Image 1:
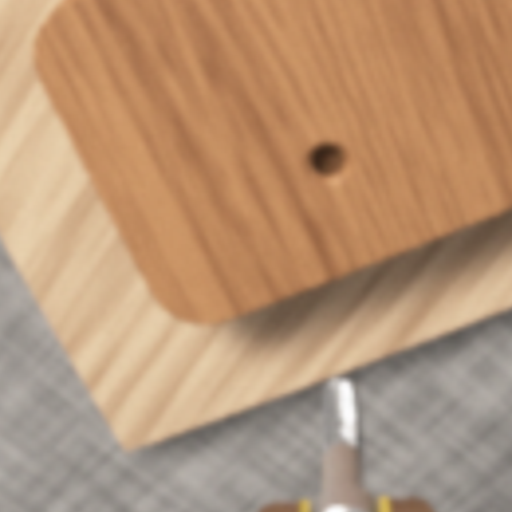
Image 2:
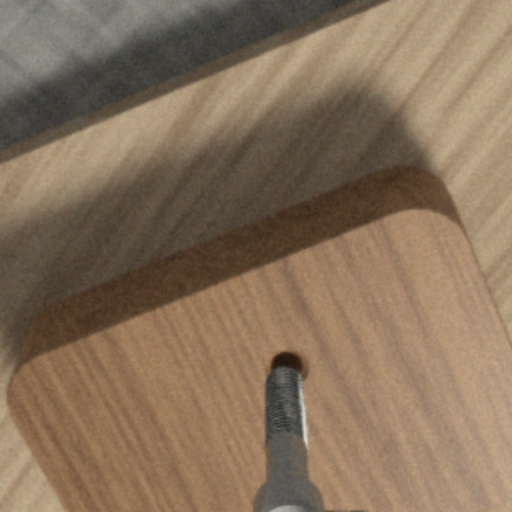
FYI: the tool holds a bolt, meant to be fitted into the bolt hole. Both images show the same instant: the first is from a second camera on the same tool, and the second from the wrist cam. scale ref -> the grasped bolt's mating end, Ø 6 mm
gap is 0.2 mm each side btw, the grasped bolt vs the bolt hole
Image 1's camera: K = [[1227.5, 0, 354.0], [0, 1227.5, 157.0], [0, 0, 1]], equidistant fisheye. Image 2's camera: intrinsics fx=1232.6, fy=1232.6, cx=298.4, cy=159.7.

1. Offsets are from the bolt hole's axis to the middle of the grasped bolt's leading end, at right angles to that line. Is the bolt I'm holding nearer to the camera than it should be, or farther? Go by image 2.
It's nearer than it should be.
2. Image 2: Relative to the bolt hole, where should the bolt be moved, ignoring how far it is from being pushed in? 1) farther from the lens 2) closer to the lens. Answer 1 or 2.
1
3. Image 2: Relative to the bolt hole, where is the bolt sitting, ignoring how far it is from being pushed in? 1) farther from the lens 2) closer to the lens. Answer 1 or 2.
2
